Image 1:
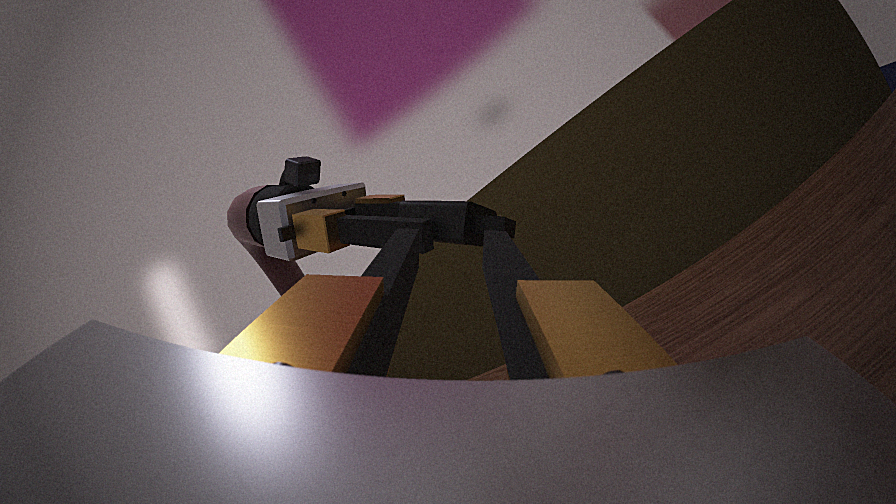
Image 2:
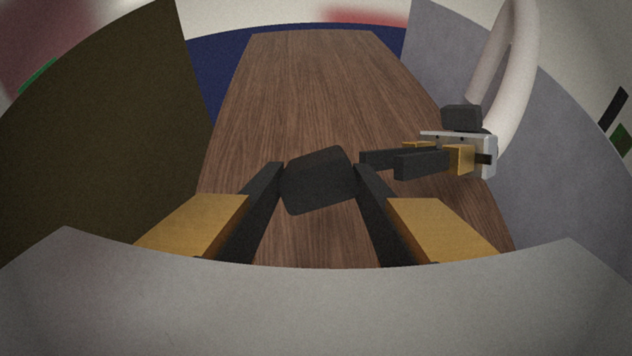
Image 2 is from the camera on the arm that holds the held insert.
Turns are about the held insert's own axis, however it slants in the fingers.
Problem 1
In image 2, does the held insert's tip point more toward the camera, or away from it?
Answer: Away
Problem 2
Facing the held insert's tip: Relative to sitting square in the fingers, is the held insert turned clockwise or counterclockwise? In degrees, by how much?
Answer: 20° clockwise
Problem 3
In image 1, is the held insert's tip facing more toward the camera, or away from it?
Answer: Toward
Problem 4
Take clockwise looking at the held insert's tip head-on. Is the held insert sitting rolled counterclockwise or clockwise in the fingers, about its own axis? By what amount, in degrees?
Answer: 20° clockwise
